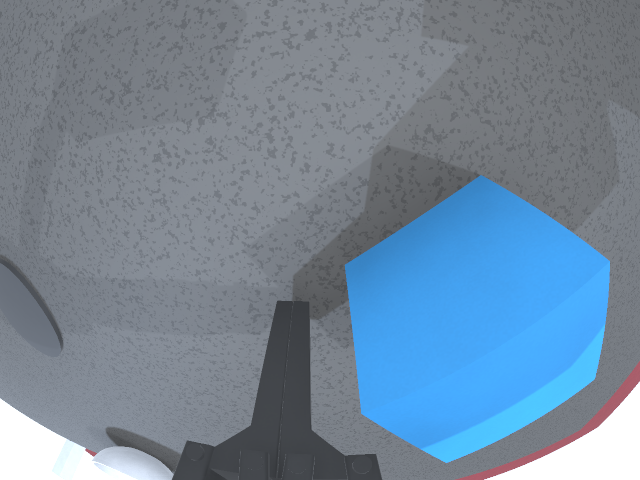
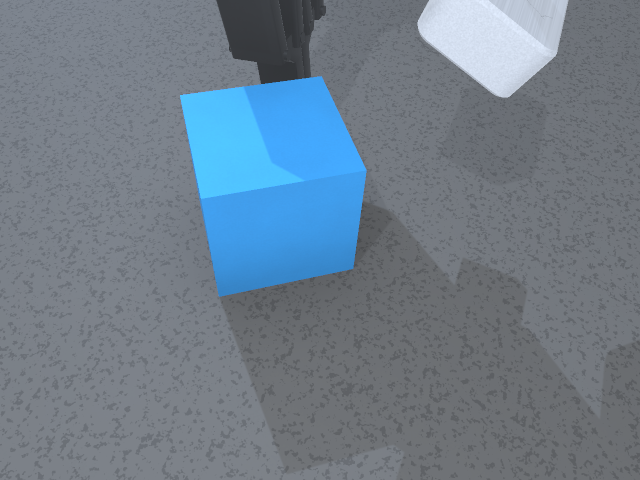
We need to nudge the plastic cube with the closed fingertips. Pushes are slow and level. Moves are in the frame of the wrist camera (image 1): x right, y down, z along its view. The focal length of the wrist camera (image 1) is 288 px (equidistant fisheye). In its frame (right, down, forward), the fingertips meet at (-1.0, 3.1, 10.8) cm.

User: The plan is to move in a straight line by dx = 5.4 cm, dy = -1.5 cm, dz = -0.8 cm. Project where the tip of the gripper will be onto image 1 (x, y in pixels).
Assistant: (438, 282)

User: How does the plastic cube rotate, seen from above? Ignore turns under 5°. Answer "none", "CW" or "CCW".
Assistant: CW
